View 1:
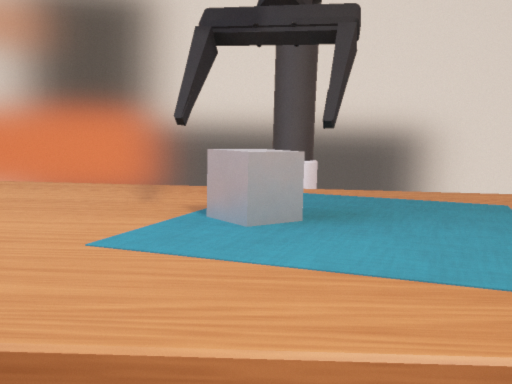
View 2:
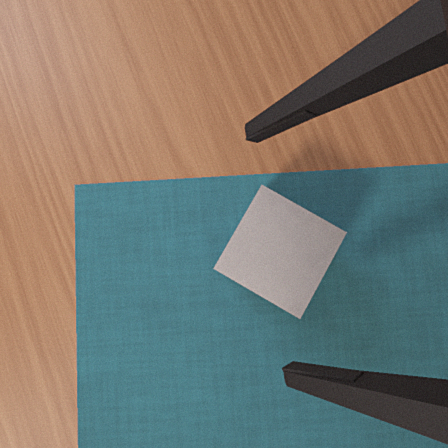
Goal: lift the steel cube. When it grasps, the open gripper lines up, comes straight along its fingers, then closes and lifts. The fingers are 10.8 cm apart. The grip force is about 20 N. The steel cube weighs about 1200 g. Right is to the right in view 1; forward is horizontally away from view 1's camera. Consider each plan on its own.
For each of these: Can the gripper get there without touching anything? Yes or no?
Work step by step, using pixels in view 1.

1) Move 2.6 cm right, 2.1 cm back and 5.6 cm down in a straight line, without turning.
Path of the gripper's tip: [251, 123] to [284, 201]
Height above the table: 7.4 cm to 1.8 cm
After 3.9 cm, a finger hits the steel cube at [207, 156].
Answer: No

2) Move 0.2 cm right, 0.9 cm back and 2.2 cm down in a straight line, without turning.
Path of the gripper's tip: [251, 123] to [253, 152]
Height above the table: 7.4 cm to 5.2 cm
Nothing is in the way.
Answer: Yes

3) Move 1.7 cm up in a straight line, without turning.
Path of the gripper's tip: [251, 123] to [251, 100]
Height above the table: 7.4 cm to 9.1 cm
Nothing is in the way.
Answer: Yes
